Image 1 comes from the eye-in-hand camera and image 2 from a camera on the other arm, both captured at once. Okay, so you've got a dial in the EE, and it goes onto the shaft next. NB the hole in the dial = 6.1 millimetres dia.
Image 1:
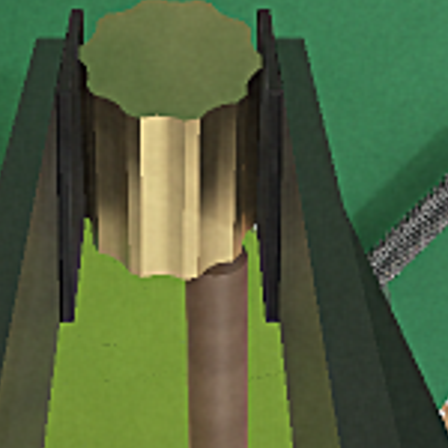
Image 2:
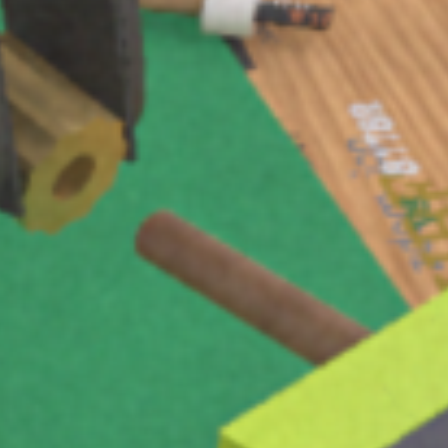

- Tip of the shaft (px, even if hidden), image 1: [215, 248]
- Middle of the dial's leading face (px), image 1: [170, 214]
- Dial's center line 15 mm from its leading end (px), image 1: [170, 88]
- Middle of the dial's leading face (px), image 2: [74, 177]
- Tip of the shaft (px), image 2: [148, 231]
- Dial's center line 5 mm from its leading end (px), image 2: [43, 151]
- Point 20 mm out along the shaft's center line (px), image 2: [23, 154]
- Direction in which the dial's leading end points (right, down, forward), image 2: [0.59, 0.63, -0.51]
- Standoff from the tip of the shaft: 7.6 mm
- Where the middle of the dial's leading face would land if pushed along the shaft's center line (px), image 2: [124, 208]
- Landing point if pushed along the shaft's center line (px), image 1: [172, 282]
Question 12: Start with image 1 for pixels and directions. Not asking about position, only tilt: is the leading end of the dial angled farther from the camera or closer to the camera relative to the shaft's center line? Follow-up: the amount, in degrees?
Farther, 9.5°
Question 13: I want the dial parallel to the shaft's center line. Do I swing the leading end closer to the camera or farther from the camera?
Closer
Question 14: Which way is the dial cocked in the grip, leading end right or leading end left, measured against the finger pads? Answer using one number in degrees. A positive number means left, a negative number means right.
0.1
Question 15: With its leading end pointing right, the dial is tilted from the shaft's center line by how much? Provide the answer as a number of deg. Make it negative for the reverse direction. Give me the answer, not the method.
-1.2
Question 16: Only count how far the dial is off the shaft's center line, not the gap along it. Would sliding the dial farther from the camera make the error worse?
No
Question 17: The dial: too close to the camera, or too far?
Too close
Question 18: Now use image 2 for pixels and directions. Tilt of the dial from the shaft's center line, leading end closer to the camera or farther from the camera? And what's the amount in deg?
Farther, 5.8°
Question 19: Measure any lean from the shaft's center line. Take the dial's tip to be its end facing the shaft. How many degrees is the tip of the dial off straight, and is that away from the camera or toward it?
5.8°, away from the camera
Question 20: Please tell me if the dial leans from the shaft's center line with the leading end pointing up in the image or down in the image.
Down
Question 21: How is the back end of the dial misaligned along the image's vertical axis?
Tilted up
